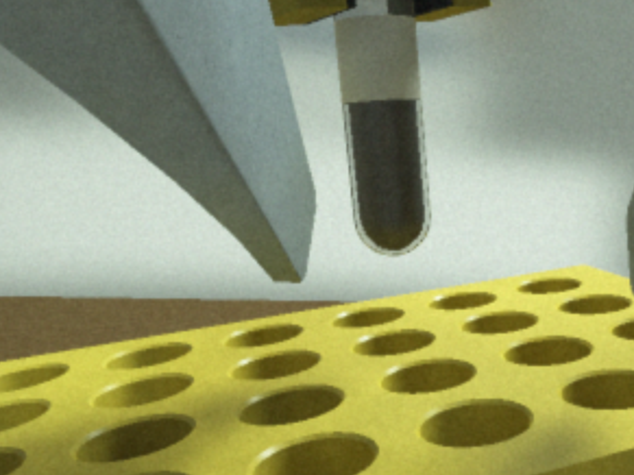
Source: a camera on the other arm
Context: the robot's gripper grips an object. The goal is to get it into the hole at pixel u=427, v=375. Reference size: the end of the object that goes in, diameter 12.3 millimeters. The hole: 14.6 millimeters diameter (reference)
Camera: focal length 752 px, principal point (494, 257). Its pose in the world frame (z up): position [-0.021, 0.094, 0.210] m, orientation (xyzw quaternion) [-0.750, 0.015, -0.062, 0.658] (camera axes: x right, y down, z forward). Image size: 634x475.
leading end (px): (396, 254)
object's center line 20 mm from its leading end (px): (384, 129)
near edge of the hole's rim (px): (429, 391)
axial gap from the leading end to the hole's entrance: 18.3 mm
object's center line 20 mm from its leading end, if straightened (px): (382, 129)
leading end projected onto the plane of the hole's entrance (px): (407, 362)

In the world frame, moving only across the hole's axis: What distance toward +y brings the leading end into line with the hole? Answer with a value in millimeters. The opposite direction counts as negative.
-7.2

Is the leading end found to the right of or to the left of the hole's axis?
left

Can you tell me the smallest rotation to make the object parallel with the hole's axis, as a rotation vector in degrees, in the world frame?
[1, -1, 0]

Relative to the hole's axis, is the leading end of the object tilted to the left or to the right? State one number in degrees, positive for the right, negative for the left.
-1

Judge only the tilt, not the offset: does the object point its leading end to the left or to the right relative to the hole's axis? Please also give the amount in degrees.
left, 1°

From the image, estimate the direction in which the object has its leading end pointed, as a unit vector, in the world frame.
[0.14, 0.03, -0.99]

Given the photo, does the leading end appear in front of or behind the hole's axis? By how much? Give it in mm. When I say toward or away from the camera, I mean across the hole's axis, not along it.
behind, 7.3 mm

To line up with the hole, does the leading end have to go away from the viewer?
no

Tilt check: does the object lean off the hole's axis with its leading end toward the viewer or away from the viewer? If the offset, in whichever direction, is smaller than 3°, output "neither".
neither

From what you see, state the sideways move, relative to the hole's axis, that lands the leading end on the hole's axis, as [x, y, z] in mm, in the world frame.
[3.1, -7.2, 0.2]
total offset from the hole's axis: 7.8 mm
